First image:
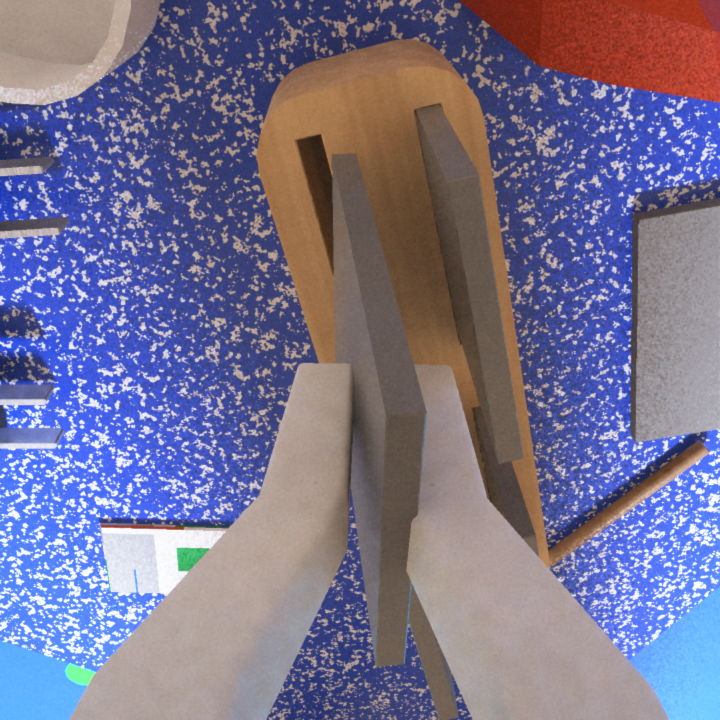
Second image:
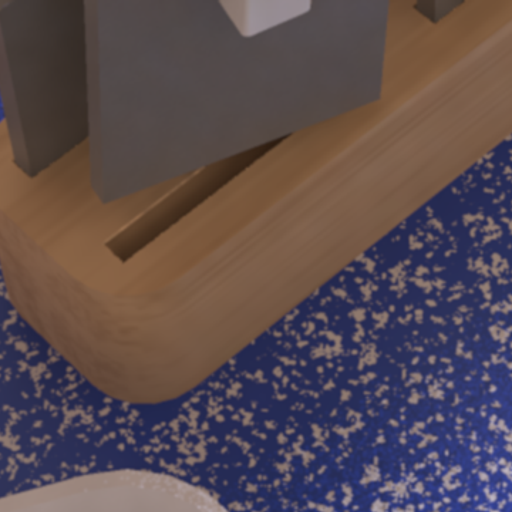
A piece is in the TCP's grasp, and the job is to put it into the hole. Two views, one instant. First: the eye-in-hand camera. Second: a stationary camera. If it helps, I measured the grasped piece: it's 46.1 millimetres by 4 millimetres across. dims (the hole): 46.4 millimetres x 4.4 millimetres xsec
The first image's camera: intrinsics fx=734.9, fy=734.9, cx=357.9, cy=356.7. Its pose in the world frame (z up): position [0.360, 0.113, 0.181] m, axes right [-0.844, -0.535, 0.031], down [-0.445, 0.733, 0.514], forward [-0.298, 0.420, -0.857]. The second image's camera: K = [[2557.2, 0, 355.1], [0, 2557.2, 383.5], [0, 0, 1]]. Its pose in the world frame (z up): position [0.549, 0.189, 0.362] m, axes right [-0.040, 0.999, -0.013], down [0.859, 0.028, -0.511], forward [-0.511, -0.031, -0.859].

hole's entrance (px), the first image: [341, 260]
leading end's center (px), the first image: [344, 273]
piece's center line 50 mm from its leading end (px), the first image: [381, 476]
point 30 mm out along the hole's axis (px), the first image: [344, 340]
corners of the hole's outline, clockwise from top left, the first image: [296, 140], [320, 134], [380, 361], [359, 365]
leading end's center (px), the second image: [238, 142]
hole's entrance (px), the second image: [233, 161]
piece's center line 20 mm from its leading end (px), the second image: [241, 44]
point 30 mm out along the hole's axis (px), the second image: [221, 33]
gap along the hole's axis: 3.2 mm
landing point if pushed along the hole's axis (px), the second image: [239, 155]
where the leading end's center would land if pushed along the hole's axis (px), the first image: [344, 266]
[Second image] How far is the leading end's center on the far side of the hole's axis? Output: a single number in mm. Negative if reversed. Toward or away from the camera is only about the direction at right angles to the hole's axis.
0.9
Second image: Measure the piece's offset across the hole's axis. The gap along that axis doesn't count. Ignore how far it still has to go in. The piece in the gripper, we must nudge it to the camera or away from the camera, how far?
To the camera, 0.9 mm.
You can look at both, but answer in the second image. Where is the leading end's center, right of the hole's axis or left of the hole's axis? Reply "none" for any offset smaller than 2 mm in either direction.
none
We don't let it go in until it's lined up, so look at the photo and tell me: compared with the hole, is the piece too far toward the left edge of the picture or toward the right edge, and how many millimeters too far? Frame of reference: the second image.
Toward the right edge, 1.0 mm
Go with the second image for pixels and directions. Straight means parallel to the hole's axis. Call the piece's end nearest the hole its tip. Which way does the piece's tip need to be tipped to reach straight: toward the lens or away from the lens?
Away from the lens, by 7°.
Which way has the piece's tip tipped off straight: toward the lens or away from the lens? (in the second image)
Toward the lens, by 7°.
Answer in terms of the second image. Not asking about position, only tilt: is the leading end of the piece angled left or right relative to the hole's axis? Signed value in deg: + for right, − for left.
-5
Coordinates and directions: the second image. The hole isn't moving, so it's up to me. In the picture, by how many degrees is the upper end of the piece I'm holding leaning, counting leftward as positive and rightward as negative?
-5°
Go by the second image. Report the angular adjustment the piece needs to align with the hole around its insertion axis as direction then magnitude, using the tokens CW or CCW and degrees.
CCW 13
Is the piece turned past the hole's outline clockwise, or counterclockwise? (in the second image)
clockwise
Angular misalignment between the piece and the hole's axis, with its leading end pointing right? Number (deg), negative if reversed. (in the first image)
-4
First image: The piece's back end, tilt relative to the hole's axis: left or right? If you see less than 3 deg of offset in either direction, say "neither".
right
